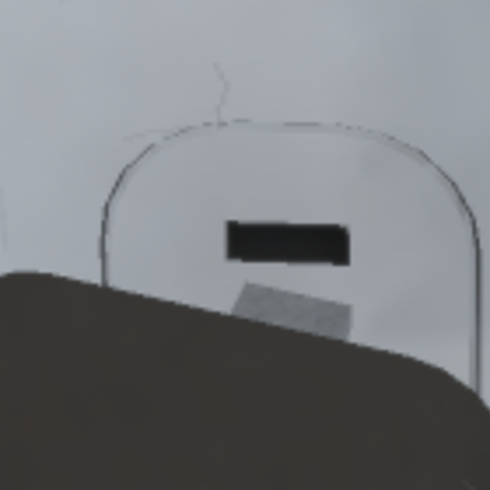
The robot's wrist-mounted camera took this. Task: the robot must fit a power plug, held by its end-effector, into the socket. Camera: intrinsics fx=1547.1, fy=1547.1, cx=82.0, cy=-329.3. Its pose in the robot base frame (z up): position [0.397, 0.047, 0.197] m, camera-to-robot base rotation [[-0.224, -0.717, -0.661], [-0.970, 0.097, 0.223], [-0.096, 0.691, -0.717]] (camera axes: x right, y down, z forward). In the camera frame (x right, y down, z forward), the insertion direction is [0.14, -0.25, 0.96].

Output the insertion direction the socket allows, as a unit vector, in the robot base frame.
[-0.48, 0.05, -0.87]
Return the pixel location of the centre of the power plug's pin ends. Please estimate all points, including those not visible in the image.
(294, 400)
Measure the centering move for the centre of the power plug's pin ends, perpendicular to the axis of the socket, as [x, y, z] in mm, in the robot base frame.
[-0.6, 0.5, 0.4]
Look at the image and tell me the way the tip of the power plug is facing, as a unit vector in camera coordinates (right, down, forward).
[0.36, -0.15, 0.92]
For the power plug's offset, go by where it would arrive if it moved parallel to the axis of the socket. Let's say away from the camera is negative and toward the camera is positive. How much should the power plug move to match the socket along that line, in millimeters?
-0.8 mm
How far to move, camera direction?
0.8 mm away from the camera.
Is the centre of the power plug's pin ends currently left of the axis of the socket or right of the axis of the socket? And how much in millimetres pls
Right, 0.4 mm
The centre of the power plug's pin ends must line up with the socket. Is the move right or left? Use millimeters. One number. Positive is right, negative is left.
-0.4
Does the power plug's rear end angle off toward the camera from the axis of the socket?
Yes
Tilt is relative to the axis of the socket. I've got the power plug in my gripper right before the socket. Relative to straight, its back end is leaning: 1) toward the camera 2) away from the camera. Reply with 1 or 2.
1
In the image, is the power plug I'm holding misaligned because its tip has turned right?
Yes
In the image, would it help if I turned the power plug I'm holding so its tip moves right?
No
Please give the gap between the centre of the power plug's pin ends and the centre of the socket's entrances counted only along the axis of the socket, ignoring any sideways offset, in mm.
7.2 mm
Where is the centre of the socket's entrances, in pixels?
(289, 330)
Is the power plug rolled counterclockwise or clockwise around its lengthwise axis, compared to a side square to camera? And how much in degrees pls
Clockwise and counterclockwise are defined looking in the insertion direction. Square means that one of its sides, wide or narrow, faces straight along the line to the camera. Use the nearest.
Counterclockwise, 17°
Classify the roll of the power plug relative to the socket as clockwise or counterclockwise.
Clockwise
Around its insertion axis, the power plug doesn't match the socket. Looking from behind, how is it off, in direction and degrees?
Clockwise by 3°
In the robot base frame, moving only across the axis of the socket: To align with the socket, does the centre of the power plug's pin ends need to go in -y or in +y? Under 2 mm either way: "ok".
ok
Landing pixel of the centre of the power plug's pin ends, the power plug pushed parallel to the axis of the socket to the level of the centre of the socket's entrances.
(296, 320)
